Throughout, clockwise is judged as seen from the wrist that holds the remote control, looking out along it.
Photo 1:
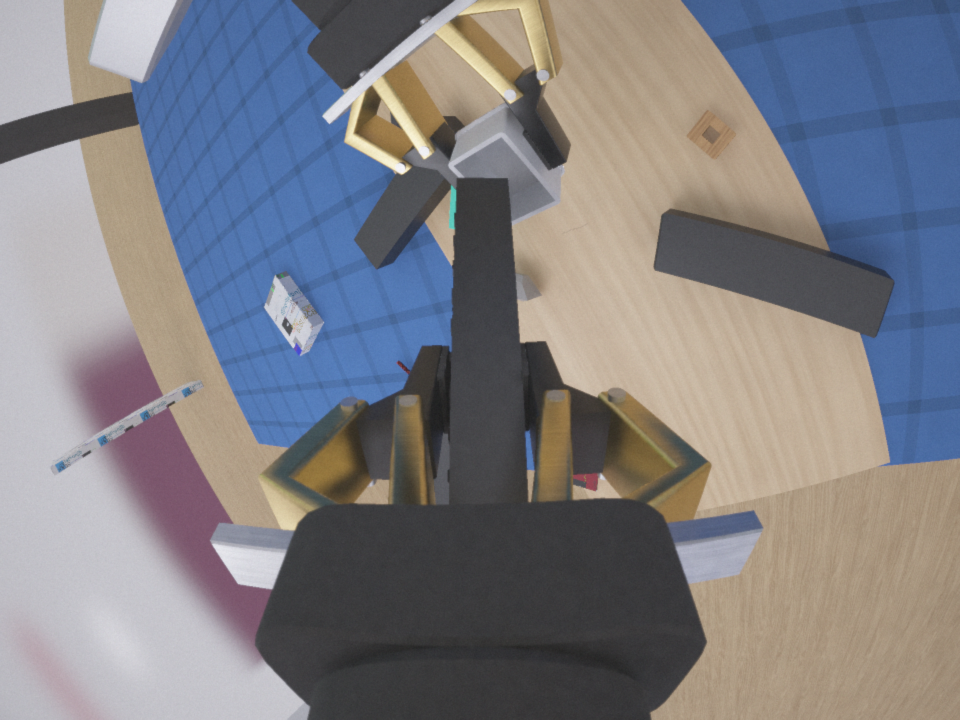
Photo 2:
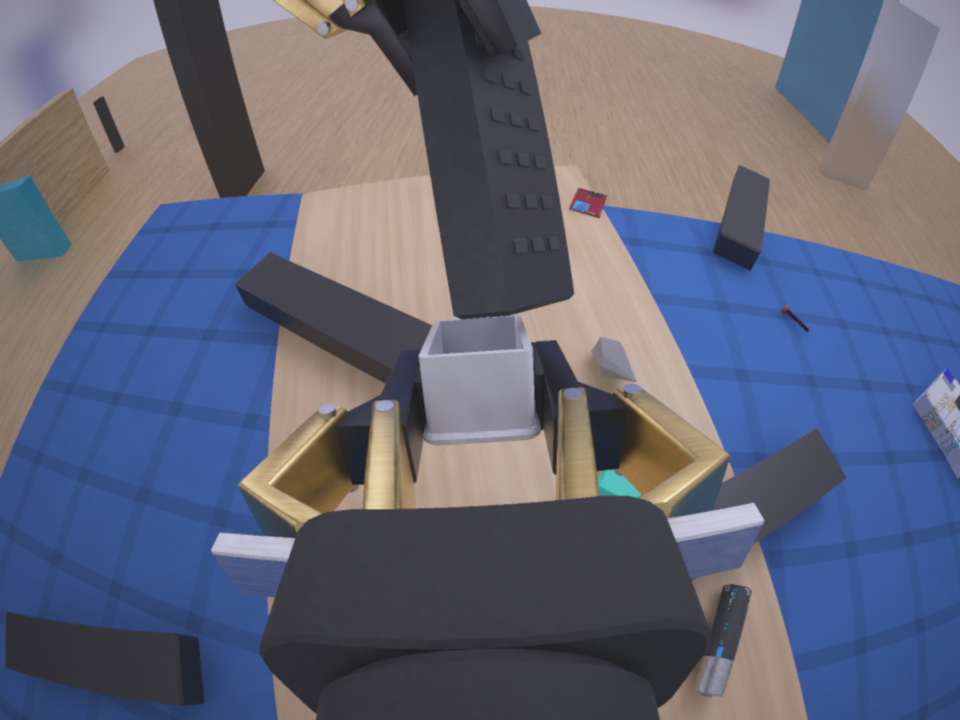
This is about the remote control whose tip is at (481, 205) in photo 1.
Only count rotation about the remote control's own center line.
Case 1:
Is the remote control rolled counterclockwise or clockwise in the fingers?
Clockwise

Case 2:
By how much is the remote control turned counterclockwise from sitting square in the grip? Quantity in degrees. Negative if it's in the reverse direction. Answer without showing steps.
-4
